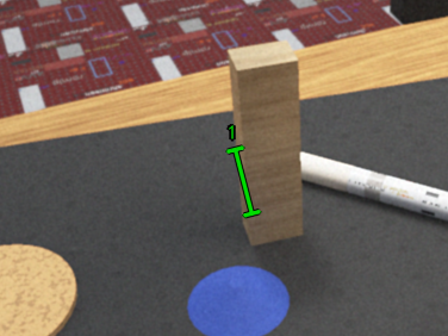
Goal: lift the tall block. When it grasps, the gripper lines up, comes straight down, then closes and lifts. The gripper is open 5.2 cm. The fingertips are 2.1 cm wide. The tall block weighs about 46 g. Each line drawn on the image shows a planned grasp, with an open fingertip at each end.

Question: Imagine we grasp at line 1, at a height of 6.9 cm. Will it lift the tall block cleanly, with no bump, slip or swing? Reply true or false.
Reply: false
